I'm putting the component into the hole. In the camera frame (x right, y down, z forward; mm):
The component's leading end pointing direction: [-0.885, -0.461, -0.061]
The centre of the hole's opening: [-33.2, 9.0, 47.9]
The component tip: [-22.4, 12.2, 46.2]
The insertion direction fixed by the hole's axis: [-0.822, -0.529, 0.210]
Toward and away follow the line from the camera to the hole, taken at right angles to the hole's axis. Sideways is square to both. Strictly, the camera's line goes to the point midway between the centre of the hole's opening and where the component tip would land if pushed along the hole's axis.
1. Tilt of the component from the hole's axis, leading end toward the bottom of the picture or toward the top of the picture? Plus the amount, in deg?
12° down
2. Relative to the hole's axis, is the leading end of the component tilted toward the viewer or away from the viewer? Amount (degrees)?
11° toward
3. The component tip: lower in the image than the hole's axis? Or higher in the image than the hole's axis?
higher
